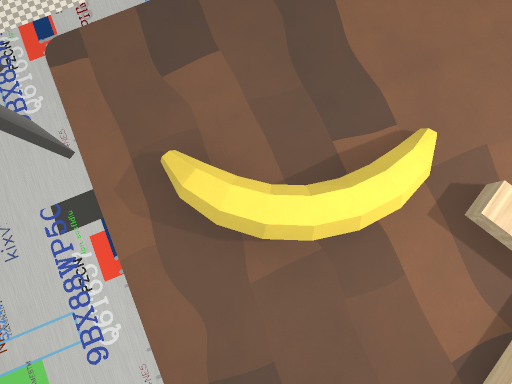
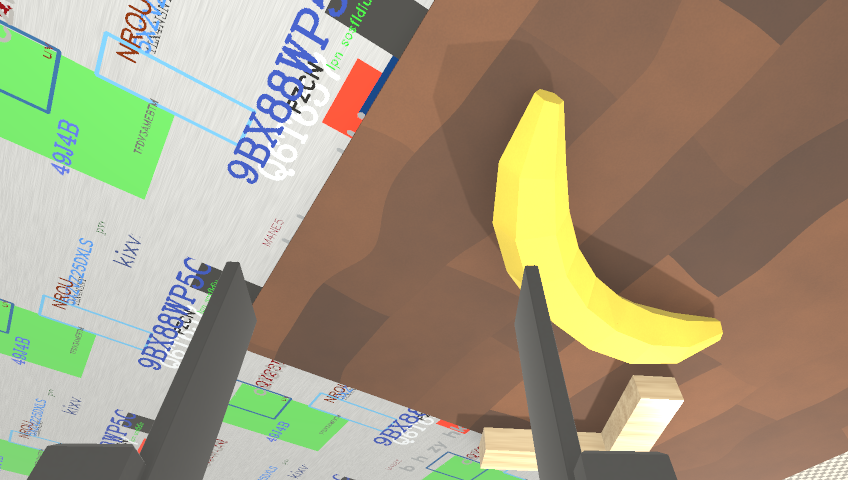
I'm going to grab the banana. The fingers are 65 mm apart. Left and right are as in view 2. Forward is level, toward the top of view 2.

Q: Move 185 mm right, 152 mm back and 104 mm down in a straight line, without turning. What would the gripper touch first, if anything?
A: The banana
